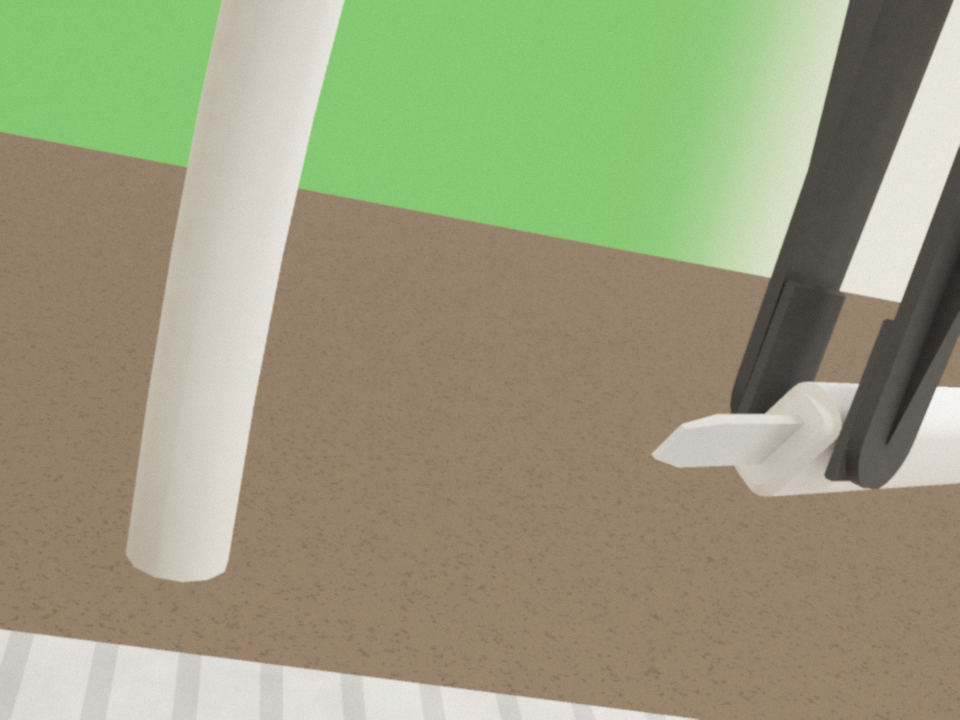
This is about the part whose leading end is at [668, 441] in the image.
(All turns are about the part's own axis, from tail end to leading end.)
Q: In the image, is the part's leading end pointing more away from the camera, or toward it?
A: toward
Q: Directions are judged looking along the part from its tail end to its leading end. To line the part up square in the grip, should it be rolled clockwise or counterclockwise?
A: clockwise
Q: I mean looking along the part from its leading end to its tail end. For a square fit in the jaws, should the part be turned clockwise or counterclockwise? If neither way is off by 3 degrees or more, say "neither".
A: counterclockwise
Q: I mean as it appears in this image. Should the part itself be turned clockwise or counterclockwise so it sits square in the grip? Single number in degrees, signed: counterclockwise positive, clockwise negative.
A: 28
